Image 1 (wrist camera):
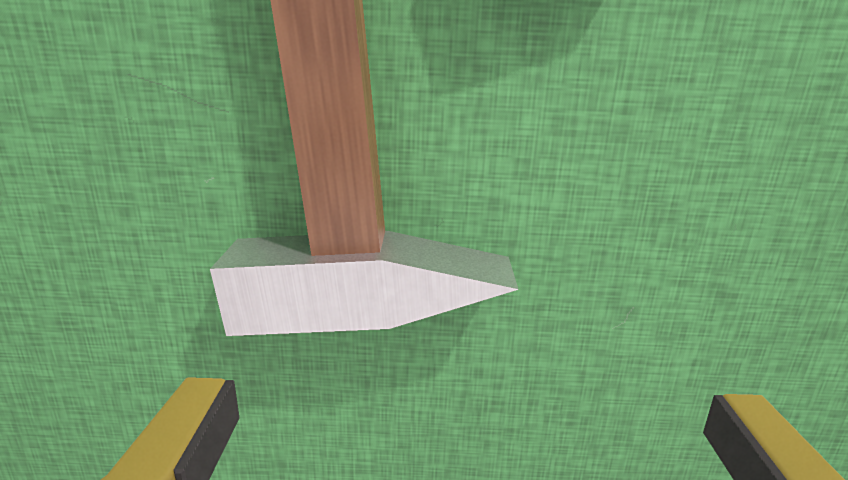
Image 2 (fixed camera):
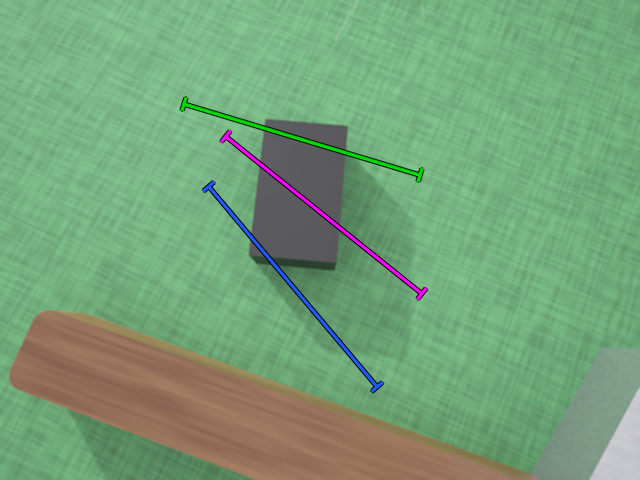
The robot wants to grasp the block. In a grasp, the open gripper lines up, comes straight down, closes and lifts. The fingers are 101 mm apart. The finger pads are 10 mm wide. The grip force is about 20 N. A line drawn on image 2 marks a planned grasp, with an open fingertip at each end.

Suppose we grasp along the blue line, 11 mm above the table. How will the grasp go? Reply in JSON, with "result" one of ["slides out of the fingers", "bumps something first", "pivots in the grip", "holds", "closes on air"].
{"result": "slides out of the fingers"}

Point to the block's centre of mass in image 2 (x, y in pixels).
(300, 196)
